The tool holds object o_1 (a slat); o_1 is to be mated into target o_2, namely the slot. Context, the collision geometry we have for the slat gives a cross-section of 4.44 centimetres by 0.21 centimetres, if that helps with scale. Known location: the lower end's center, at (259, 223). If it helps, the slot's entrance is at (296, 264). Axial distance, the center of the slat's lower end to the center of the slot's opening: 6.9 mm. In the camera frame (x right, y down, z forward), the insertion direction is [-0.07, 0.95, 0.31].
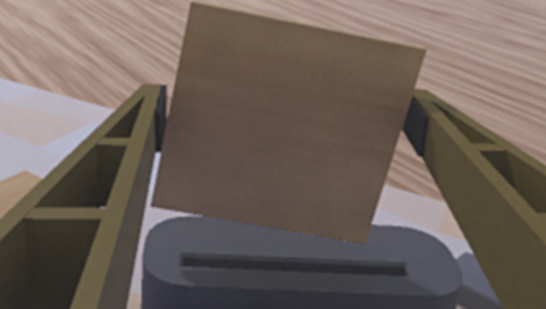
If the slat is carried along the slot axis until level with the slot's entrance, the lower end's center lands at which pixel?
(256, 252)

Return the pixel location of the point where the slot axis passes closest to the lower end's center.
(299, 235)

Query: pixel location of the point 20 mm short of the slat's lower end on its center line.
(281, 135)

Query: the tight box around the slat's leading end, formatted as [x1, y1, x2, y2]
[149, 202, 365, 244]

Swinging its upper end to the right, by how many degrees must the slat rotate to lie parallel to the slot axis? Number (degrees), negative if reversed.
-8

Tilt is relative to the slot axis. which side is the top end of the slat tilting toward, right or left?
right

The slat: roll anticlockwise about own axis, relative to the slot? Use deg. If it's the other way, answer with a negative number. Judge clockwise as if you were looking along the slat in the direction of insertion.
0

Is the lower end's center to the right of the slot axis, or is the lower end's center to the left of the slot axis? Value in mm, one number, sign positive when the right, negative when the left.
-8.3

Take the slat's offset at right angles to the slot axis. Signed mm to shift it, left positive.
-8.3 mm

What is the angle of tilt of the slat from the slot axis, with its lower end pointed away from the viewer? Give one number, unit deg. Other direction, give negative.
-1

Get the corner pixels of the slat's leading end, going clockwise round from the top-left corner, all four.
(151, 202), (363, 238), (365, 244), (149, 207)

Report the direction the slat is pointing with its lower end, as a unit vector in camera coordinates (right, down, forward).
[-0.21, 0.93, 0.30]

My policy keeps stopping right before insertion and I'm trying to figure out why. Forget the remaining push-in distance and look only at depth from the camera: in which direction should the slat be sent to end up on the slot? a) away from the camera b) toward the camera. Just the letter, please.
b
